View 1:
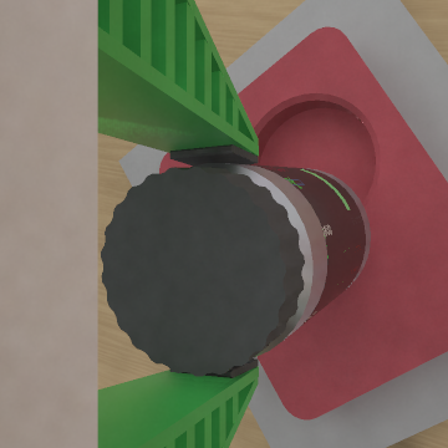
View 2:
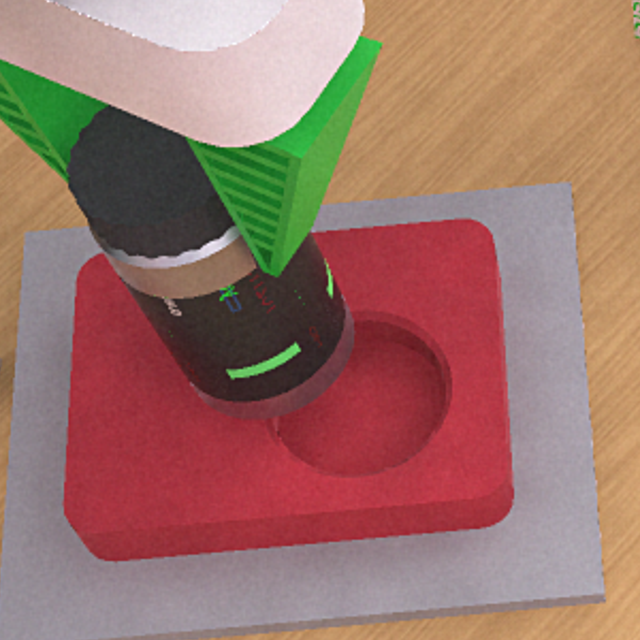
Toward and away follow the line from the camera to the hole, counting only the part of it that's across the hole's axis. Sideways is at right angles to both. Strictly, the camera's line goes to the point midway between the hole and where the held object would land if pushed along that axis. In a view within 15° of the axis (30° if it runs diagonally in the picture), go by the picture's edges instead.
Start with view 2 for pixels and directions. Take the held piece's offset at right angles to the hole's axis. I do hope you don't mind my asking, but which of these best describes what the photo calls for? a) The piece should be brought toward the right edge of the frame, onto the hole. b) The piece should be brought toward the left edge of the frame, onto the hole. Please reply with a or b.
a

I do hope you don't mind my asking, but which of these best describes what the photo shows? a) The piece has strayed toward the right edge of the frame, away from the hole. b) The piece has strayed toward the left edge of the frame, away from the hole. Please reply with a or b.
b

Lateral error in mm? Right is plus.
-16.9 mm

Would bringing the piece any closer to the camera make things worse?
No

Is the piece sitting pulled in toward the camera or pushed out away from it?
Pushed out away from the camera, 18.9 mm.

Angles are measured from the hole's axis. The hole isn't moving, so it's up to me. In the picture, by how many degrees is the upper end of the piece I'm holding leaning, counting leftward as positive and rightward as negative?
5°

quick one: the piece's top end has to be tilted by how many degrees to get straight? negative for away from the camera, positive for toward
+6°
